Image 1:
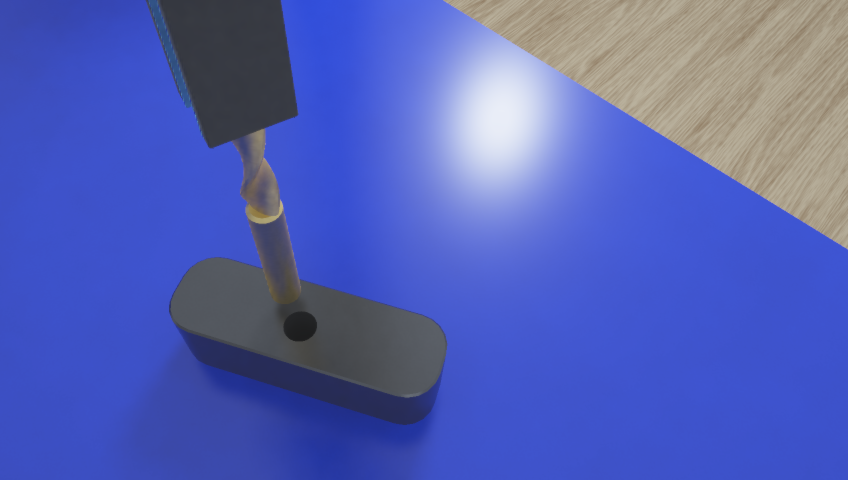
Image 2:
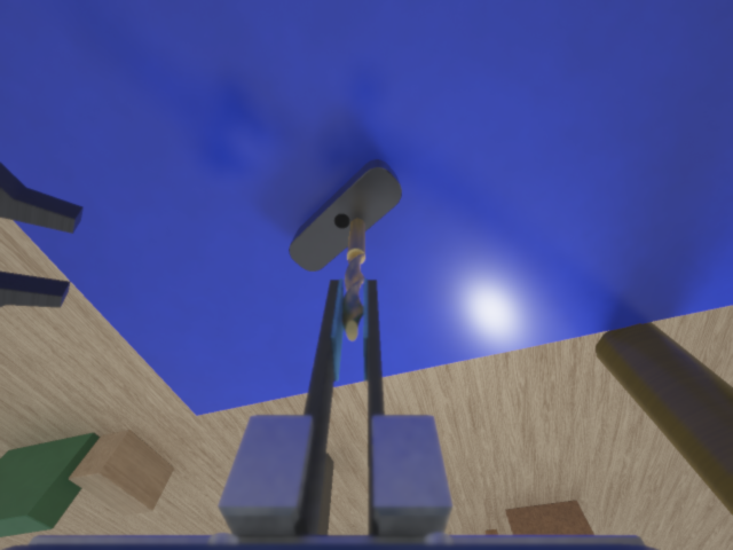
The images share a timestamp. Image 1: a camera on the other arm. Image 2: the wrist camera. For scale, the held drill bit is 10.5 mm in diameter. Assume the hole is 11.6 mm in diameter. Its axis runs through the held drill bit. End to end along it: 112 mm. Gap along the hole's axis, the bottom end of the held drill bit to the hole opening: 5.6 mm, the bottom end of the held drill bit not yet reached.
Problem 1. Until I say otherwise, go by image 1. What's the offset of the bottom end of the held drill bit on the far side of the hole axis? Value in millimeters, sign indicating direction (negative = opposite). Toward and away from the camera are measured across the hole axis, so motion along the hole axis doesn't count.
11.3
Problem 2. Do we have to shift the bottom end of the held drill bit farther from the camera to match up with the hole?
No
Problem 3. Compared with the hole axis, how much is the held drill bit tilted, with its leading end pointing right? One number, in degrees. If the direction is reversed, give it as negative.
0
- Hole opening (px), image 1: [300, 326]
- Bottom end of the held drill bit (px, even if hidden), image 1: [286, 292]
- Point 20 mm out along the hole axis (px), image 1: [293, 298]
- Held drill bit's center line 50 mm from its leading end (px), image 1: [263, 207]
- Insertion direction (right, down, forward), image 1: [-0.05, 0.55, 0.84]
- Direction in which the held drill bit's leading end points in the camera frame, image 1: [-0.05, 0.55, 0.84]
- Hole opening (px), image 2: [342, 221]
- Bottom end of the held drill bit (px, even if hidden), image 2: [357, 225]
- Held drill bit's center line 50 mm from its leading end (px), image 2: [356, 257]
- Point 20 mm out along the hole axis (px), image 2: [340, 231]
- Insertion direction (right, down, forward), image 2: [0.00, -0.51, 0.86]
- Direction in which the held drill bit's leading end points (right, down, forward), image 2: [0.00, -0.51, 0.86]
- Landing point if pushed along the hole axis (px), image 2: [358, 222]
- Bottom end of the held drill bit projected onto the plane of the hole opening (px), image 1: [288, 299]
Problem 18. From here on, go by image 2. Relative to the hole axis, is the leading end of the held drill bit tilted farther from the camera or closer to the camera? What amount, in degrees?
0°
